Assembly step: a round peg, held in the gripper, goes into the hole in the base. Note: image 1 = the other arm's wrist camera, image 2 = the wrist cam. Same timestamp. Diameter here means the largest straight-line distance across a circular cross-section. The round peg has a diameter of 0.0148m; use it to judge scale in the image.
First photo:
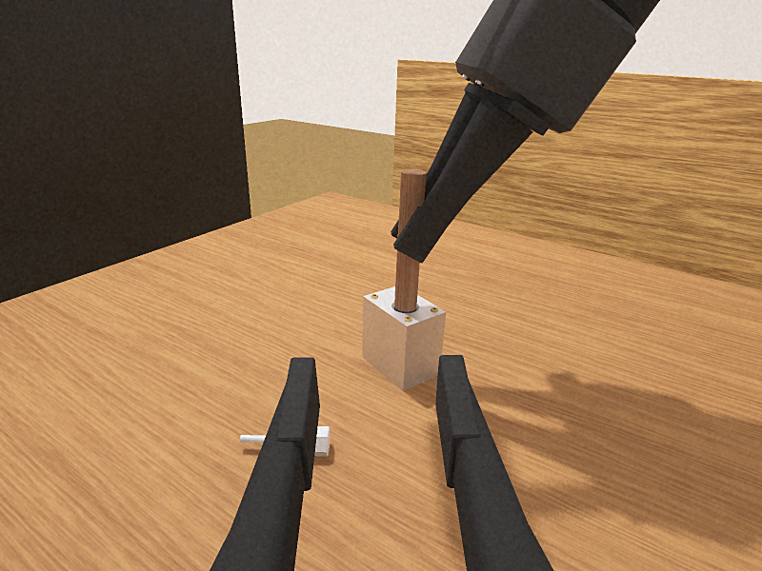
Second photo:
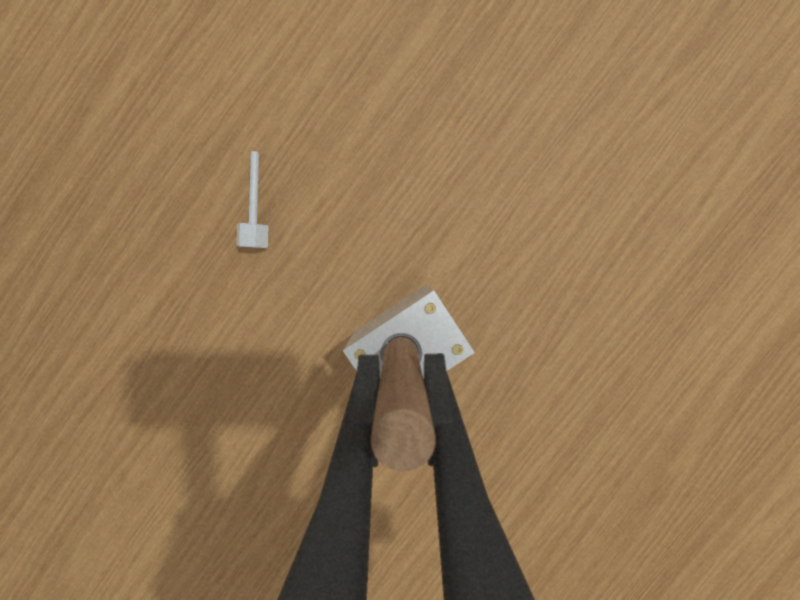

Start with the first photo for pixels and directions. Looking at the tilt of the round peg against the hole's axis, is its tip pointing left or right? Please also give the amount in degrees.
0 deg
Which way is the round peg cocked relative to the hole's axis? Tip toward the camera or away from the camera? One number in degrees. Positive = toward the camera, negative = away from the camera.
0
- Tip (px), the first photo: x=405, y=306
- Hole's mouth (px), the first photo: x=405, y=306
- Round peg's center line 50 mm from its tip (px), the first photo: x=409, y=235
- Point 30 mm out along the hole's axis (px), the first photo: x=407, y=265
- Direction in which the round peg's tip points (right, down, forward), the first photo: [-0.03, 0.90, 0.44]
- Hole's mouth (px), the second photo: x=401, y=353
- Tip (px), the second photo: x=401, y=353
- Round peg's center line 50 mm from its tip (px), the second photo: x=401, y=388
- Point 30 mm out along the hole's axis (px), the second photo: x=401, y=371
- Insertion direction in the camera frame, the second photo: [-0.01, -0.08, 1.00]
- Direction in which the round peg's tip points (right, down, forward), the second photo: [-0.01, -0.09, 1.00]
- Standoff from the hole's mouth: 0.2 mm
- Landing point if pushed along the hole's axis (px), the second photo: x=401, y=353
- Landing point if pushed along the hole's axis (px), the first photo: x=405, y=306
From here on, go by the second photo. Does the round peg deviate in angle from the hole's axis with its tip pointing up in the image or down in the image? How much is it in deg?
0 deg
